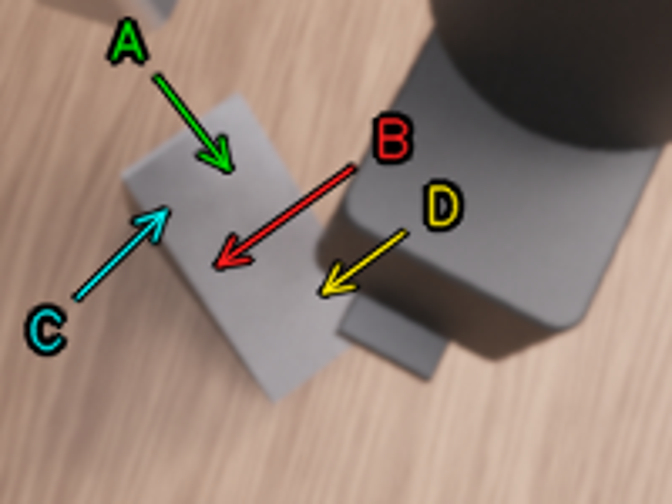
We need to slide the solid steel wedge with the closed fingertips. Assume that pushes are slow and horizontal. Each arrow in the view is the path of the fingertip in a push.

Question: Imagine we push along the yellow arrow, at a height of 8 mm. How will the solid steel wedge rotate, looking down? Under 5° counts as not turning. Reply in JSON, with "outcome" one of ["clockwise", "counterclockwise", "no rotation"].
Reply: {"outcome": "clockwise"}
